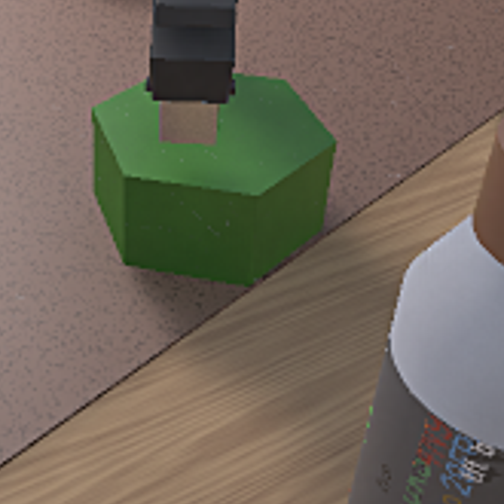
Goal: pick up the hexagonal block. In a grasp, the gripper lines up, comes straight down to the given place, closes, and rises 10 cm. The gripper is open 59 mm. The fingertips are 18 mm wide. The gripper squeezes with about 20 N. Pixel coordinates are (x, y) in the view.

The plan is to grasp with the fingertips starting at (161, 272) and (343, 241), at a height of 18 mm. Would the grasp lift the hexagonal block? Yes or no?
No
